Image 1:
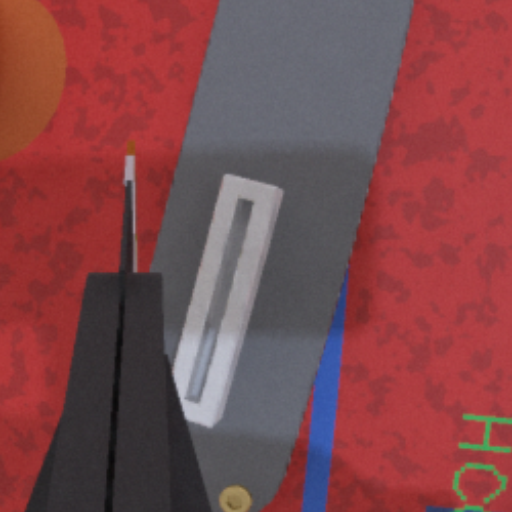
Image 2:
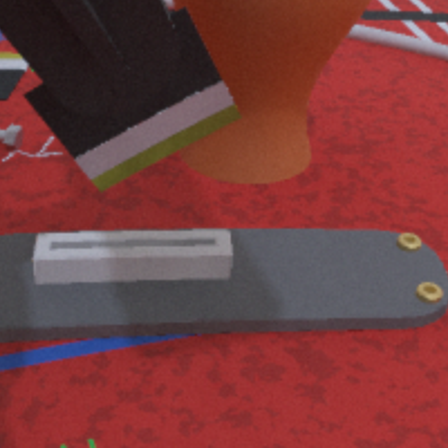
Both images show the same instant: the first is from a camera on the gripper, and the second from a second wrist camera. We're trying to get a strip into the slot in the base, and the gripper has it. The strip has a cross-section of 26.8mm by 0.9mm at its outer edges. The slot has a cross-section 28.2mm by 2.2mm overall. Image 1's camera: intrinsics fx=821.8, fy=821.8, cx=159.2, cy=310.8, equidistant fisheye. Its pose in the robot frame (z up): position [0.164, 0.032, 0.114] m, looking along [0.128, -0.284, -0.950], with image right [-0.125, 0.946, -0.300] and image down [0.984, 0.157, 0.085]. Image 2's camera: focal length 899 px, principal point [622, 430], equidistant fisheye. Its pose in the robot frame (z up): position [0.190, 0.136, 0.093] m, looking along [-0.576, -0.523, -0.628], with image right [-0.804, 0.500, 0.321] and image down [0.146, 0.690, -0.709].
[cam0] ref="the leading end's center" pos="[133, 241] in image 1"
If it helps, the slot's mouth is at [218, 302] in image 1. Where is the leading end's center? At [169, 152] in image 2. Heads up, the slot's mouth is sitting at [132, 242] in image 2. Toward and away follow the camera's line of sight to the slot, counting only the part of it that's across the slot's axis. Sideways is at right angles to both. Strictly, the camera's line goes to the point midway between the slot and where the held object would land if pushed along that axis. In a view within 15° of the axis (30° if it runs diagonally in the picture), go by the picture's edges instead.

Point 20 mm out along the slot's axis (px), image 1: [175, 316]
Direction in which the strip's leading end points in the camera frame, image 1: [0.00, -0.58, 0.81]
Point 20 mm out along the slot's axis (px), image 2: [136, 132]
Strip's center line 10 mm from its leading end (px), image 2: [146, 118]
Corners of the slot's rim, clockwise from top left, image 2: [50, 240], [215, 237], [216, 244], [49, 248]
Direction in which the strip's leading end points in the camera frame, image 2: [-0.05, 0.29, 0.96]
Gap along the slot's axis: 11.3 mm
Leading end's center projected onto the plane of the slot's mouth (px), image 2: [166, 210]
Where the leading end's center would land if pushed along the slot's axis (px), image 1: [161, 241]

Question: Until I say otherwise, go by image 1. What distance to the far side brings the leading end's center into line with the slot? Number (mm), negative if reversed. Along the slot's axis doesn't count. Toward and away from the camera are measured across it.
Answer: -6.6

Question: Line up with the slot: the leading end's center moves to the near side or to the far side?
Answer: Near side

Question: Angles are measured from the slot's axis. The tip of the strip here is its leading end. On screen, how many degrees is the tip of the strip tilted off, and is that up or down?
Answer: 32.9°, up

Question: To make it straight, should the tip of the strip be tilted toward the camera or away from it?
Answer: The tip should be tilted 12.1° toward the camera.

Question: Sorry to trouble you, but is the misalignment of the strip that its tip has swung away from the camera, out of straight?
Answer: Yes

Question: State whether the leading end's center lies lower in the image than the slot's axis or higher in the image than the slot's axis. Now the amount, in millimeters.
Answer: Higher, 9.2 mm

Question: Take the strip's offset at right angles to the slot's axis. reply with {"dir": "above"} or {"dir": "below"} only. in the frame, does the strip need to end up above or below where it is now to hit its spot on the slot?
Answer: {"dir": "below"}

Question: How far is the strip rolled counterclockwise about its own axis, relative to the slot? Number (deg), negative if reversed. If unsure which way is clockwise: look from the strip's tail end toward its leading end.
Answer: +10.2

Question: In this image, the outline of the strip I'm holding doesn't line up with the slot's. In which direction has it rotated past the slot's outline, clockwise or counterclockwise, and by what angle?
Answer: Counterclockwise, 10.2°.

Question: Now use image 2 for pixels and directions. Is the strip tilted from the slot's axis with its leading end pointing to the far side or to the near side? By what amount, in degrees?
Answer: Far side, 25.0 deg

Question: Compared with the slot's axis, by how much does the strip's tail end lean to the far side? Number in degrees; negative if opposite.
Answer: -25.0
